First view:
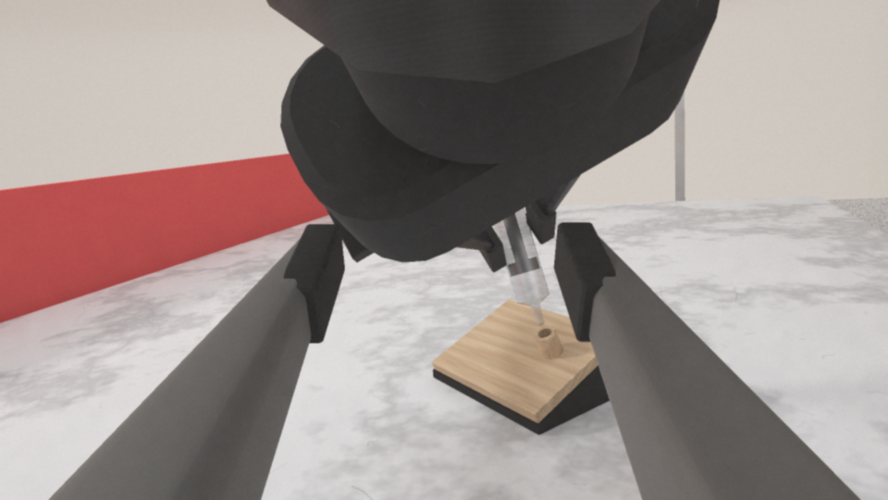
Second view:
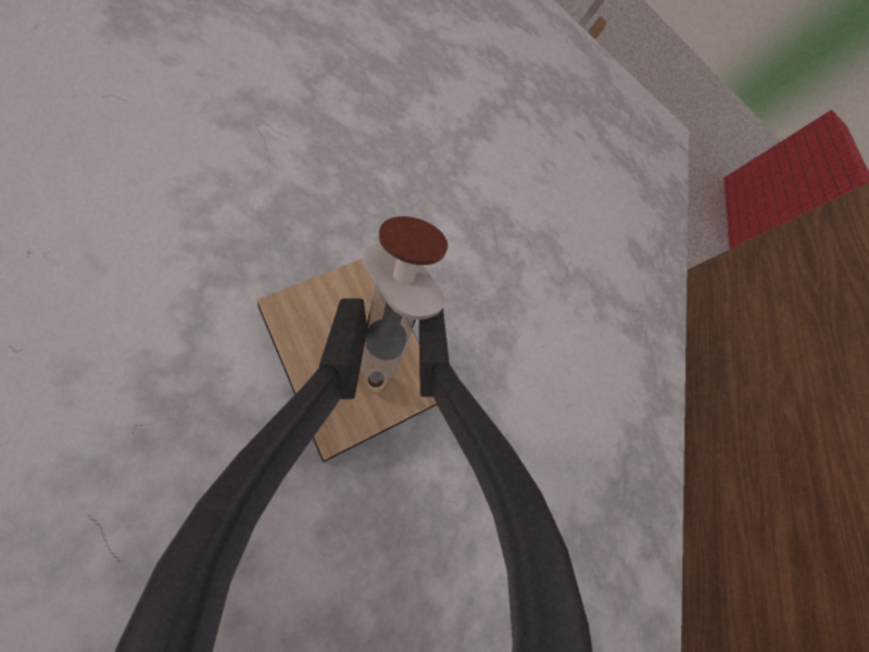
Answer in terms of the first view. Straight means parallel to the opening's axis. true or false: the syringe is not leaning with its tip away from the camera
true
